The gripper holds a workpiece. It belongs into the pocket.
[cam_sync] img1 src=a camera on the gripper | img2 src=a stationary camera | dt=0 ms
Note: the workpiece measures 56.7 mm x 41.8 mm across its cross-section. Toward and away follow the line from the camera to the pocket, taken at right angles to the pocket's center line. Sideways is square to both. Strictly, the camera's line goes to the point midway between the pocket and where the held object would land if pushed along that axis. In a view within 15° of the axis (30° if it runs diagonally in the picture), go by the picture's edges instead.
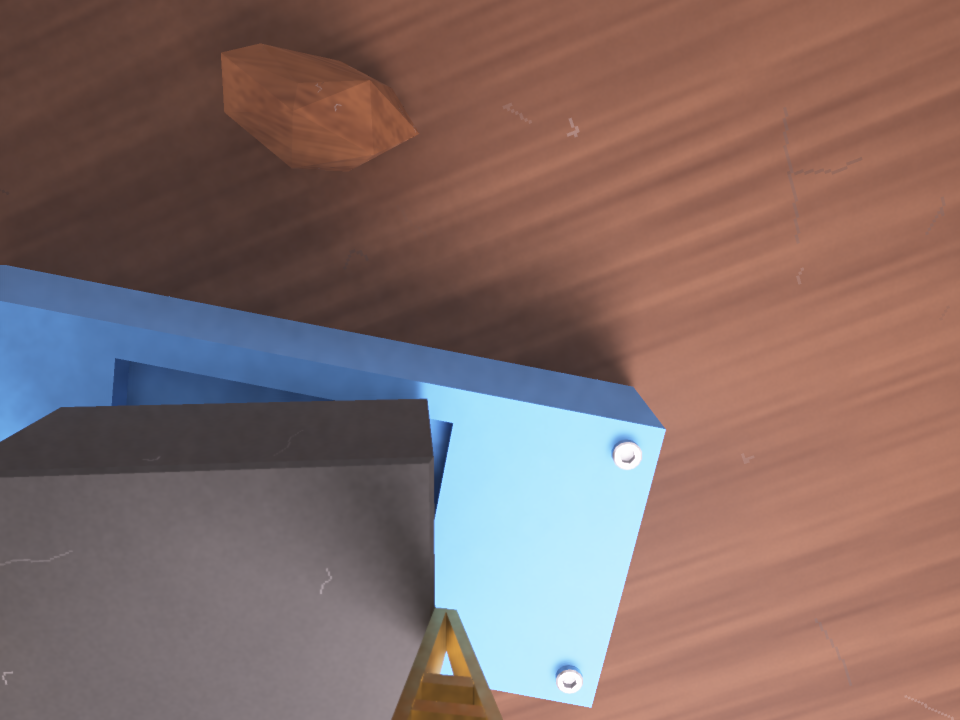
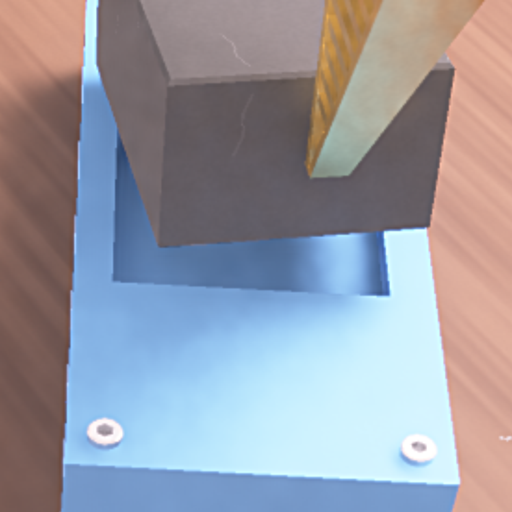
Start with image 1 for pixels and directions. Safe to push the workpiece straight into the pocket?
Not yet. Tilt the workpiece's rear end 6 degrees left and 5 degrees away from the camera, pivoting on its leading end. Twist it 11 degrees clockwise, as seen from its rear end. Then guide it straight in.
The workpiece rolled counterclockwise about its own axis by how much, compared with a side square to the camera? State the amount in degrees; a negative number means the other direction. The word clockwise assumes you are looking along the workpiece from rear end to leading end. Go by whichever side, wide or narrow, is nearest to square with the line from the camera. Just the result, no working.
27
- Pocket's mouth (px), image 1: (269, 506)
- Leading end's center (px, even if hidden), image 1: (258, 521)
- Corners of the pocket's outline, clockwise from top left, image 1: (115, 358), (453, 423), (411, 641), (98, 583)
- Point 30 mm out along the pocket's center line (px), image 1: (195, 603)
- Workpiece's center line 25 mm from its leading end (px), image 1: (218, 607)
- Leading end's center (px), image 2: (252, 143)
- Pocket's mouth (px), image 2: (246, 170)
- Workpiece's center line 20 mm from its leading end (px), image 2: (262, 30)
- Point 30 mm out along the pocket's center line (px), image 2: (268, 14)
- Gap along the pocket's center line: 5.5 mm
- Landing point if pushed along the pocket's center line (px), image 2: (248, 170)
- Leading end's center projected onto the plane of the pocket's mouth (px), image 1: (269, 507)
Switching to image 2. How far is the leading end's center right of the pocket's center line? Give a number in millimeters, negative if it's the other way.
0.3
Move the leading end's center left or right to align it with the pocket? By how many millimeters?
Left, 0.3 mm
